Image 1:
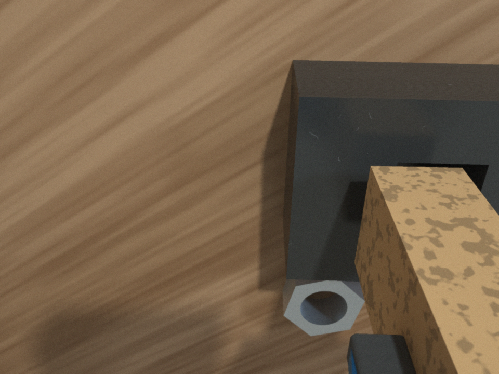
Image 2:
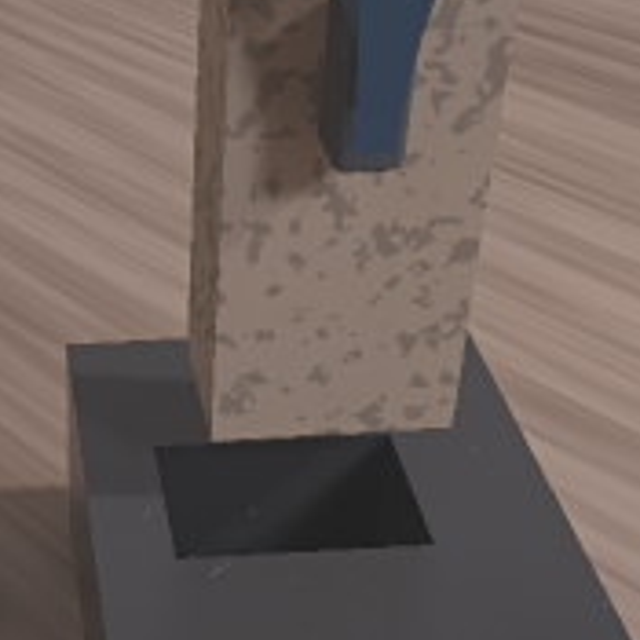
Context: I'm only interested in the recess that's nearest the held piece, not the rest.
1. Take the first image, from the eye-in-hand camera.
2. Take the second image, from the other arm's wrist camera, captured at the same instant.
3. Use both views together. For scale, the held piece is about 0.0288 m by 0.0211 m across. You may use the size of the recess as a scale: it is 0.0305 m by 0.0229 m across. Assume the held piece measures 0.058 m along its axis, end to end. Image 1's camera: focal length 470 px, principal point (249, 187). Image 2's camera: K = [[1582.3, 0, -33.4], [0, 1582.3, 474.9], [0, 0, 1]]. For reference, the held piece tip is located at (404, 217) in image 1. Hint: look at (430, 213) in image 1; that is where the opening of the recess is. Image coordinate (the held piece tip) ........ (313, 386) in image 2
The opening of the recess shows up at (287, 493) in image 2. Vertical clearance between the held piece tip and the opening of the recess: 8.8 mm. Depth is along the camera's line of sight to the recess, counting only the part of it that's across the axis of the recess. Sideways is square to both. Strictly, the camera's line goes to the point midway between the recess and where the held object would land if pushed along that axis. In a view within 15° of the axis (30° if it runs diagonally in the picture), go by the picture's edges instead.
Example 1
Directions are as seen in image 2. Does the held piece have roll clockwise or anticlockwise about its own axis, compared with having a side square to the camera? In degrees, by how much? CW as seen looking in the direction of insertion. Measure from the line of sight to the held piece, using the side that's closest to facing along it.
14 degrees anticlockwise

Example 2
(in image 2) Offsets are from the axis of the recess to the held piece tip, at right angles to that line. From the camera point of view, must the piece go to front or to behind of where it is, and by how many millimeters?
To front, 10.8 mm

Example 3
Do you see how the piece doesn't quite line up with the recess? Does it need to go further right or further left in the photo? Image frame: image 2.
It needs to go further left.

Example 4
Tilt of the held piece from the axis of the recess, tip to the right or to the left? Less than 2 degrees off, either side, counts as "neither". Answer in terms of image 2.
neither

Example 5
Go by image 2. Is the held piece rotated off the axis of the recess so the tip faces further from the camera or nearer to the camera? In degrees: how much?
0 degrees
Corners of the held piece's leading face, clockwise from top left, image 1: (370, 165), (461, 167), (434, 263), (354, 261)
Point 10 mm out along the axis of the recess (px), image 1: (442, 236)
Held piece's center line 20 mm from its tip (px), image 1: (429, 271)
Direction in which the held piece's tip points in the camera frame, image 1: [0.02, -0.51, 0.86]
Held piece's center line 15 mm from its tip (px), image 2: (323, 282)
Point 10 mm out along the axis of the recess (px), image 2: (292, 426)
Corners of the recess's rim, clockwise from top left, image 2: (152, 446), (389, 433), (435, 545), (175, 559)
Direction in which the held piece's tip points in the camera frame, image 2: [0.06, 0.80, 0.60]
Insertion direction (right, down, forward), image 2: [0.05, 0.80, 0.60]
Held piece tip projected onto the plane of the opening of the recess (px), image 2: (308, 444)
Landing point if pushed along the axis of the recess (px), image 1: (396, 198)

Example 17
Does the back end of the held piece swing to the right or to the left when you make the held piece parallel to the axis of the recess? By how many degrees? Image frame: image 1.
0 degrees
